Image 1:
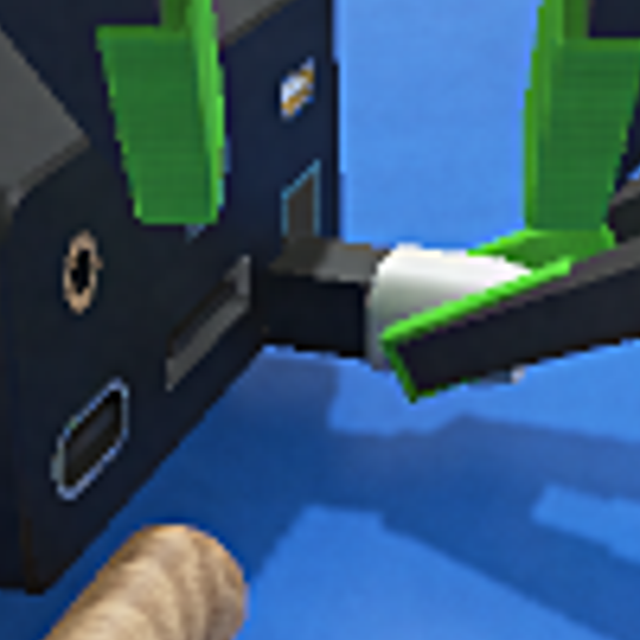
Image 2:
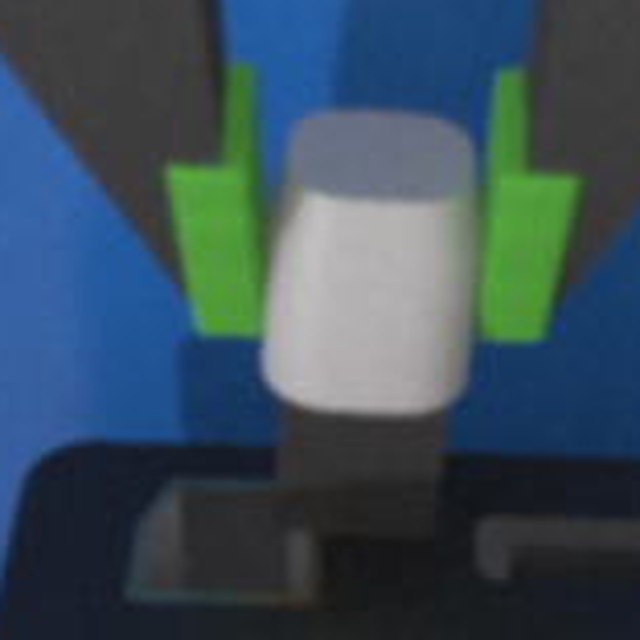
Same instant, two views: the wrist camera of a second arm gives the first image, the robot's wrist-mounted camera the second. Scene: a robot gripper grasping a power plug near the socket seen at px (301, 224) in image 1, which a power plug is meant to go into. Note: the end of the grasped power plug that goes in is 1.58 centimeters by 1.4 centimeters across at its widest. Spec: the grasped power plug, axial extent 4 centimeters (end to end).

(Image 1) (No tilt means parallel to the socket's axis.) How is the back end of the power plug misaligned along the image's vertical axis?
Tilted down
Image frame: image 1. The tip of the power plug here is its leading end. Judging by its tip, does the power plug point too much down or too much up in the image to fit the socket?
up
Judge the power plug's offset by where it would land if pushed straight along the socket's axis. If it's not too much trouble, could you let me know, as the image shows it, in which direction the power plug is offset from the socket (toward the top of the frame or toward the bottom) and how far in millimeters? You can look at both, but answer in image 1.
Toward the bottom of the frame, 11 mm
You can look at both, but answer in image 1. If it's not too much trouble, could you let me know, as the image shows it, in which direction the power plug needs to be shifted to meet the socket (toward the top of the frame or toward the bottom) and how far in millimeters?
Toward the top of the frame, 11 mm
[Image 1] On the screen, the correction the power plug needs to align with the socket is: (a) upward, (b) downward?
(a) upward
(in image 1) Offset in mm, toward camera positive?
9 mm
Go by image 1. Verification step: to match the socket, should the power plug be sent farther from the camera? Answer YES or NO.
YES
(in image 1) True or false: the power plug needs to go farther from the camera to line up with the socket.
True
